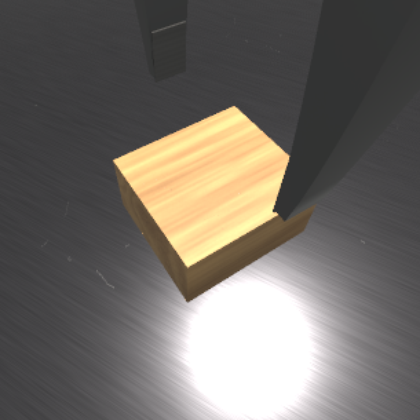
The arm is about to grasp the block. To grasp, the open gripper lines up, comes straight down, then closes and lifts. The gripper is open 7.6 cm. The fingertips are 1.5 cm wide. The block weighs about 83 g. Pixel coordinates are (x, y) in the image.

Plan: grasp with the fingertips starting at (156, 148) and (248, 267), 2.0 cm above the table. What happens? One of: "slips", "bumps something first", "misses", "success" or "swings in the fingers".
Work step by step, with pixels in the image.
Way in: clear.
The fingers overlap it by 1.4 cm from their tips.
Width at the pads: 6.0 cm
Once gripped, the pads press on it head-on.
Weight: about 83 g
Center of mass: (212, 197), 0.9 cm horizontally from the middle of where it's gripped
The pads can hold that.
Answer: success
